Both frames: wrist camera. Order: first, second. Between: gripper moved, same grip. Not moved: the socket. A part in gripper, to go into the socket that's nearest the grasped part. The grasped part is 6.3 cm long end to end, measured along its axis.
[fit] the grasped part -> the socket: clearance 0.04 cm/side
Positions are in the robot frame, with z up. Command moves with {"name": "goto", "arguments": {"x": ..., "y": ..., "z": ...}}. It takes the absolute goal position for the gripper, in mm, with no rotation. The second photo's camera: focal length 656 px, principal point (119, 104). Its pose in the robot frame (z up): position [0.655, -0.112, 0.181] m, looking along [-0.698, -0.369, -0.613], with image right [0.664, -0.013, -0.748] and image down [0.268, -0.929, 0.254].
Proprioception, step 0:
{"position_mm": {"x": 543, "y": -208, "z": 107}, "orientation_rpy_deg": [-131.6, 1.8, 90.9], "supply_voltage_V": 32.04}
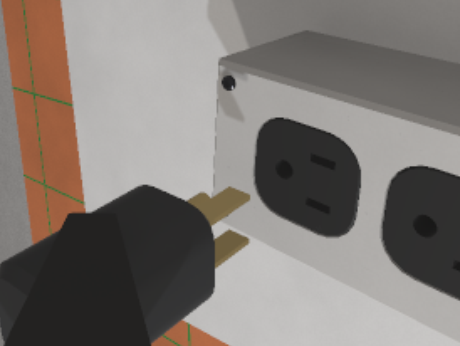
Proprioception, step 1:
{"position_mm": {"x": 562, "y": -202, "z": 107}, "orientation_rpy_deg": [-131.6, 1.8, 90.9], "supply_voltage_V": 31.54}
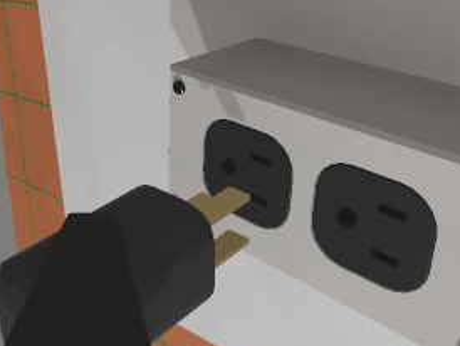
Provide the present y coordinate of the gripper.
-202
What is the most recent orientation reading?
[-131.6, 1.8, 90.9]
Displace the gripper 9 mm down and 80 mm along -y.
{"name": "goto", "arguments": {"x": 562, "y": -282, "z": 98}}
